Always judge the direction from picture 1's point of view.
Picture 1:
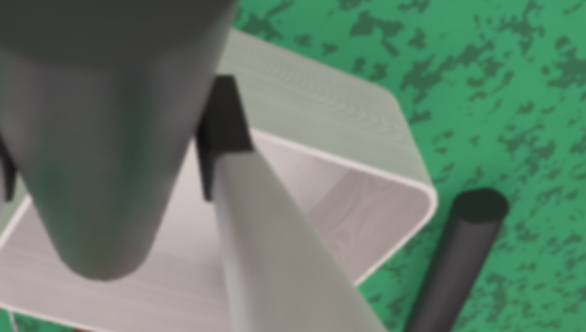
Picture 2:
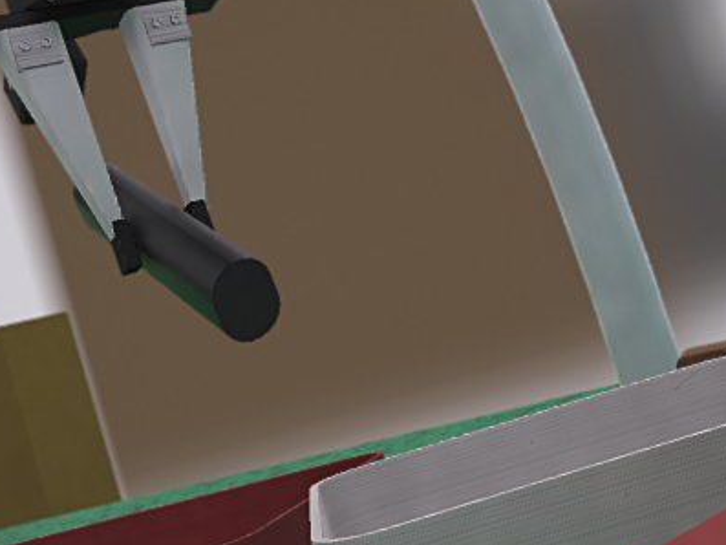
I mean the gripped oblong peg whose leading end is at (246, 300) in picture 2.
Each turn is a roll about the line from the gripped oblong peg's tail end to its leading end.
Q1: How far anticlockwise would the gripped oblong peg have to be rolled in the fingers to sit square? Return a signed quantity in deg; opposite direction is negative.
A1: 16.7
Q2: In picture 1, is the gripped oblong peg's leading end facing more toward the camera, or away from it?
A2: away
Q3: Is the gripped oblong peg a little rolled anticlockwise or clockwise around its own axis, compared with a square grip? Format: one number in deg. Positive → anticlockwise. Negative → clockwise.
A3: -16.7
